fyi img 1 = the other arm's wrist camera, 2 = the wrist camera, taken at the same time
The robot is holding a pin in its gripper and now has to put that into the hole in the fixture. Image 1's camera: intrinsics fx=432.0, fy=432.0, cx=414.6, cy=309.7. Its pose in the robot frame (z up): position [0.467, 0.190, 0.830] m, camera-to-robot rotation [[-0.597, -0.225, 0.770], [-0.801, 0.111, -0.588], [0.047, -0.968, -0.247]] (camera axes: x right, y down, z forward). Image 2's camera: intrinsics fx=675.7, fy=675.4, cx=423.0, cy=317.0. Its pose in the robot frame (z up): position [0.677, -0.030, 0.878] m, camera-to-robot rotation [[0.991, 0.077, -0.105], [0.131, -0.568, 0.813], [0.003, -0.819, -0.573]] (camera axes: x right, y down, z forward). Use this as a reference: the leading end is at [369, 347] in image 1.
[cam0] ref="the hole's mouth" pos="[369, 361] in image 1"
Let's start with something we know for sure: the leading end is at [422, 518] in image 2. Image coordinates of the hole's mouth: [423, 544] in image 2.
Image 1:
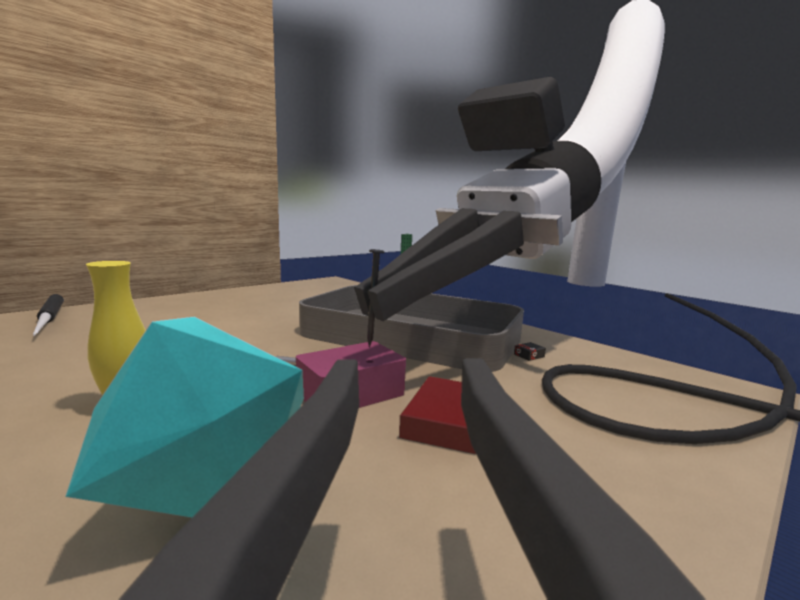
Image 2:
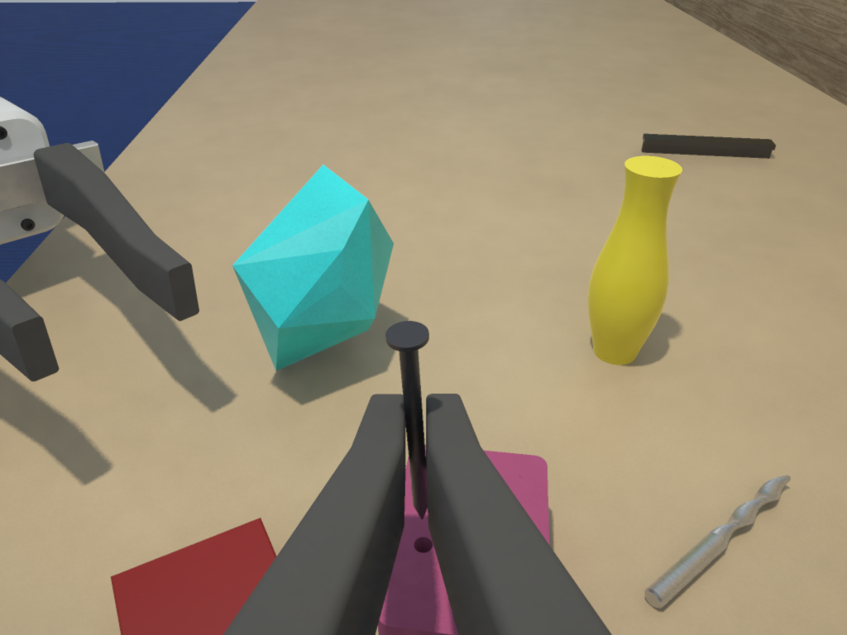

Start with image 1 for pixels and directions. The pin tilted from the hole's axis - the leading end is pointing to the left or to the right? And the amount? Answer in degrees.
3° left
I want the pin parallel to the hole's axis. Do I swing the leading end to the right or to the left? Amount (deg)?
3° right
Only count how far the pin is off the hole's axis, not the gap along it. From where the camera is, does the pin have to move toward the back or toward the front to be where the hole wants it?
back
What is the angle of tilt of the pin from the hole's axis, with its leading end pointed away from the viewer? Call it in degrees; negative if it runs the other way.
+1
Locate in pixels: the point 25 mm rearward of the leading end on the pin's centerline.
[372, 304]
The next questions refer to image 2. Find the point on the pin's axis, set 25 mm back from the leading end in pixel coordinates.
[416, 444]
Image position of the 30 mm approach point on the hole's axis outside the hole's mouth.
[423, 456]
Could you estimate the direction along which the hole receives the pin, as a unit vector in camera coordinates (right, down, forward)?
[0.00, 0.82, 0.57]
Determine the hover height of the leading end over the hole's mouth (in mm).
8.7
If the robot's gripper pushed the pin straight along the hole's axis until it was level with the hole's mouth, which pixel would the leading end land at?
[422, 542]
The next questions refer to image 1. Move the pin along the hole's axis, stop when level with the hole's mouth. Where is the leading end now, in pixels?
[369, 361]
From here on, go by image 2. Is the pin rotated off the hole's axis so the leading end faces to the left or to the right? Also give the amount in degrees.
3° right
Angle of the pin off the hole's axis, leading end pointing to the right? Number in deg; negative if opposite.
+3
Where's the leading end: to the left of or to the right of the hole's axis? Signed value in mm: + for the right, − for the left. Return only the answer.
-0.3
